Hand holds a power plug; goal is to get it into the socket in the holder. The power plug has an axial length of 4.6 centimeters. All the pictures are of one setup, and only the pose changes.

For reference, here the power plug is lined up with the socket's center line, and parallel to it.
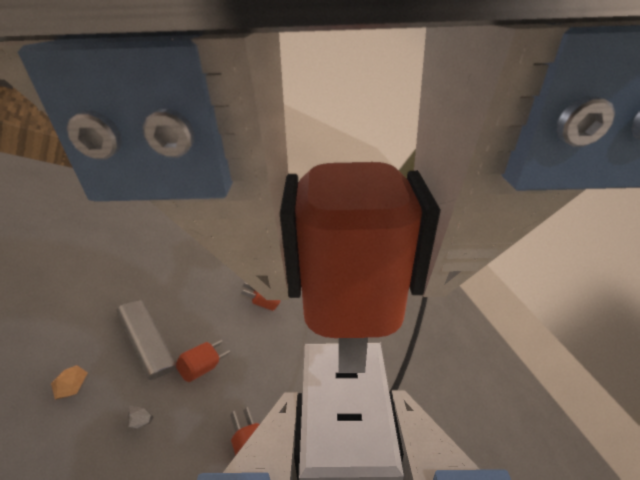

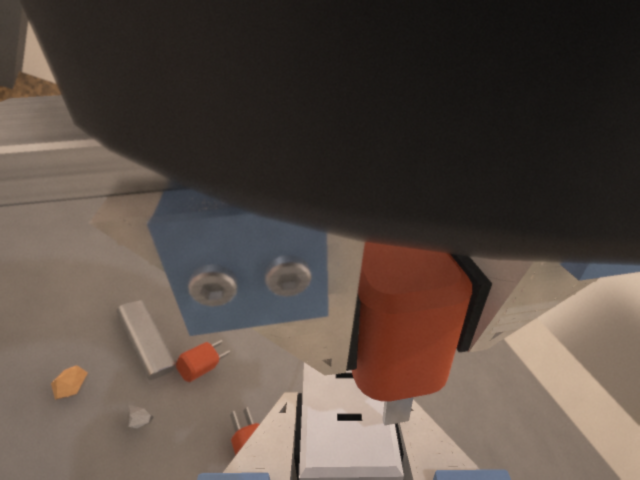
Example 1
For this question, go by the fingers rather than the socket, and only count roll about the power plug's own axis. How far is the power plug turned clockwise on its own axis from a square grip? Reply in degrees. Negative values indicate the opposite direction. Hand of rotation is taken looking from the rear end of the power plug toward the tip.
0.0
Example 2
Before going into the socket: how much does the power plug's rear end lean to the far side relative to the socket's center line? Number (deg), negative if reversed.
1.0
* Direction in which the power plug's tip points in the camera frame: [0.05, 0.83, 0.56]

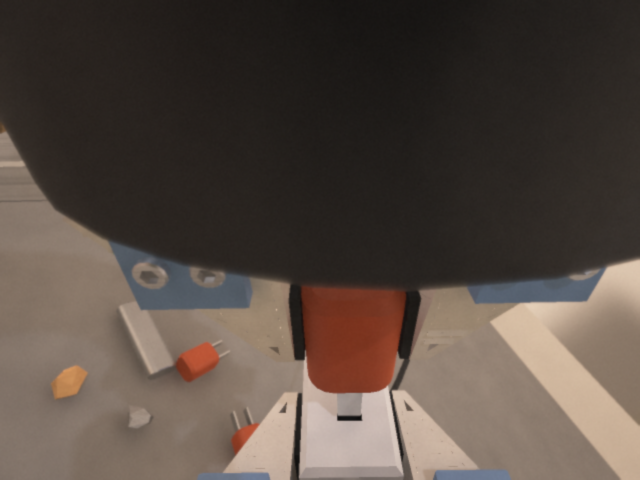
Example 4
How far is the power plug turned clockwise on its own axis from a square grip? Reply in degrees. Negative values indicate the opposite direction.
0.0
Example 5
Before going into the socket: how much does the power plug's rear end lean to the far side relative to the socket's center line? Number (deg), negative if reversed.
0.1
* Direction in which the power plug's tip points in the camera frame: [0.03, 0.81, 0.58]

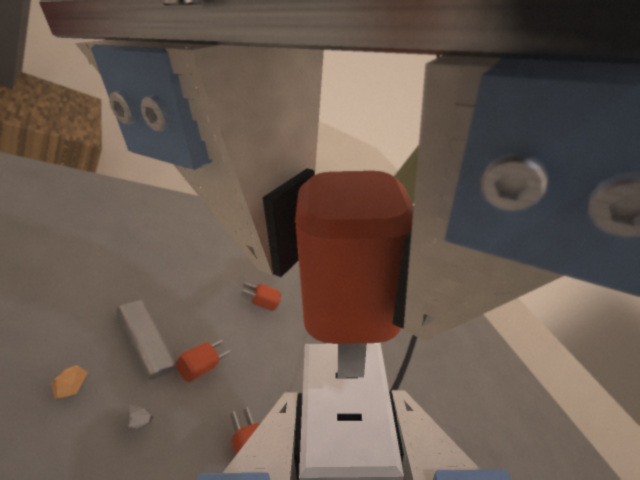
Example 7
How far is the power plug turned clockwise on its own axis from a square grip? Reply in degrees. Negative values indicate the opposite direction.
-31.8
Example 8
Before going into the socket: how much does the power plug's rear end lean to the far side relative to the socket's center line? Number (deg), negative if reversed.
0.3
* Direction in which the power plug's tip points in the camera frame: [0.03, 0.82, 0.58]

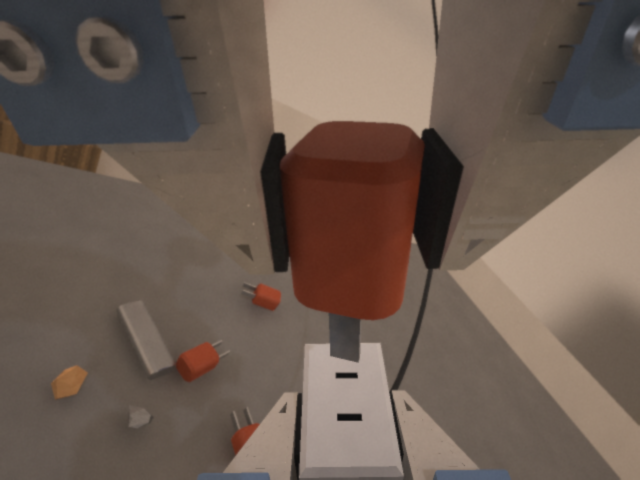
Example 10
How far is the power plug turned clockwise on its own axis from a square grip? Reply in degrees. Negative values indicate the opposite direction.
17.3
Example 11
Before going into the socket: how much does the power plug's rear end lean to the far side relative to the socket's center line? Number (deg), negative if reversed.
0.9
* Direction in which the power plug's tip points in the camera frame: [0.04, 0.82, 0.57]

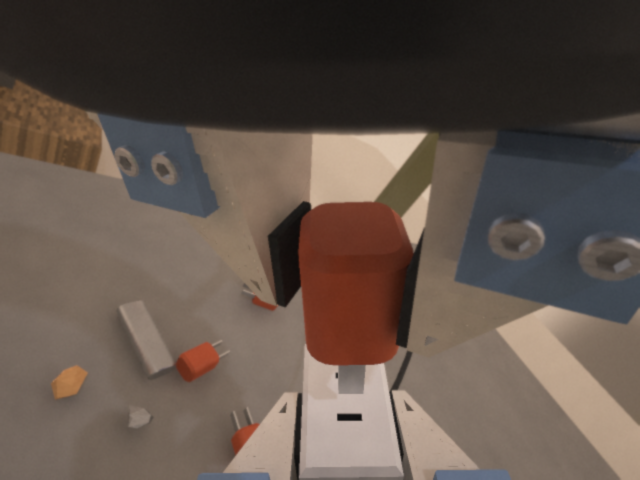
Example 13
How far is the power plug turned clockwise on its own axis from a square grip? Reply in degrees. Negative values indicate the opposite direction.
-25.0
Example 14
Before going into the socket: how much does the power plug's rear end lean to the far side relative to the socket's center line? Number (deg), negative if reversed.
0.2
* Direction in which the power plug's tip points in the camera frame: [0.03, 0.82, 0.58]

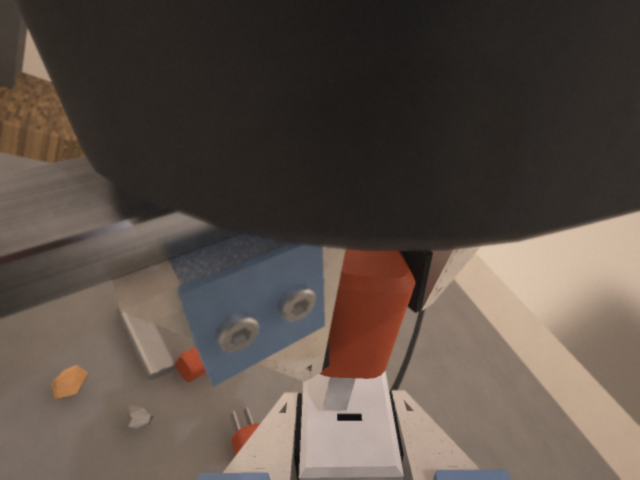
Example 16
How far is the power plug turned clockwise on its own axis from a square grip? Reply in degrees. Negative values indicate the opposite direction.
29.8
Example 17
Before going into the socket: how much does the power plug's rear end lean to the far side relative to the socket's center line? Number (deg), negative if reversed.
7.4
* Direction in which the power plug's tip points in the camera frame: [-0.14, 0.87, 0.47]

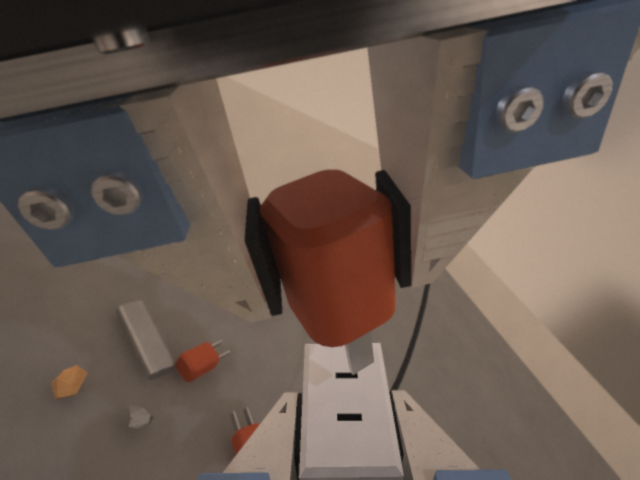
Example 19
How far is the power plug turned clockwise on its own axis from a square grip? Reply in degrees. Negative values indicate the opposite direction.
-20.5
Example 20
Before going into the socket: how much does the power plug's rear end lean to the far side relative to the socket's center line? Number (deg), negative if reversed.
-1.4
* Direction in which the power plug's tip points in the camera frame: [0.16, 0.80, 0.58]
